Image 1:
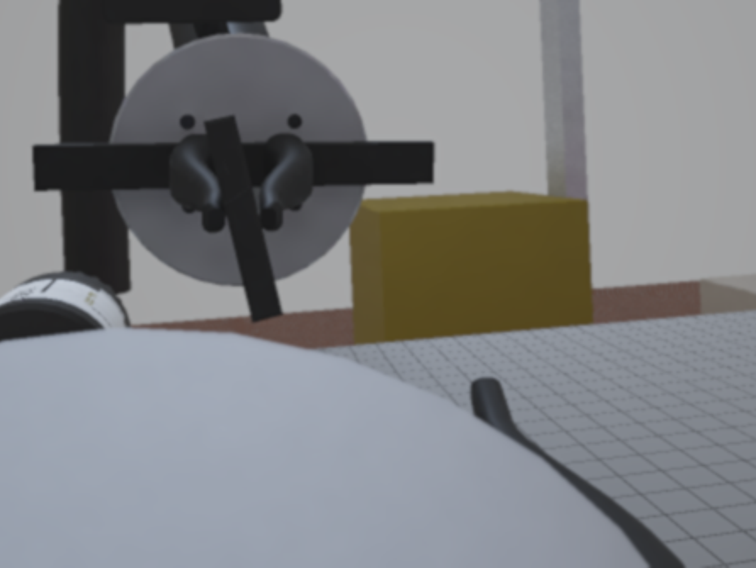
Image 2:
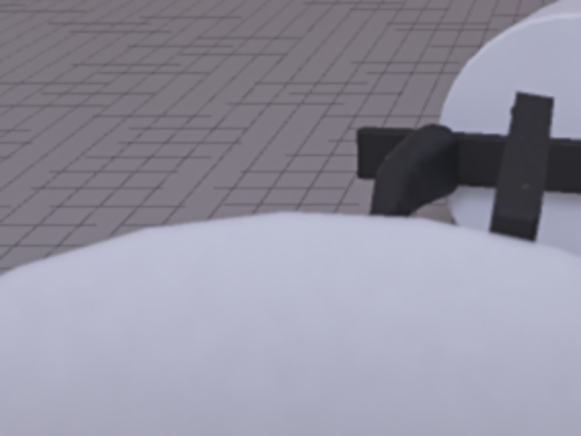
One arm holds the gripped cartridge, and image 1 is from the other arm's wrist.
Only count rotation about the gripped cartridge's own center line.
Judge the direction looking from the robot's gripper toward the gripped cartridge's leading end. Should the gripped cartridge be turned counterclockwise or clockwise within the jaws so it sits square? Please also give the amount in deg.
13 deg counterclockwise
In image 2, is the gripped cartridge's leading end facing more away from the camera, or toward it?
Away
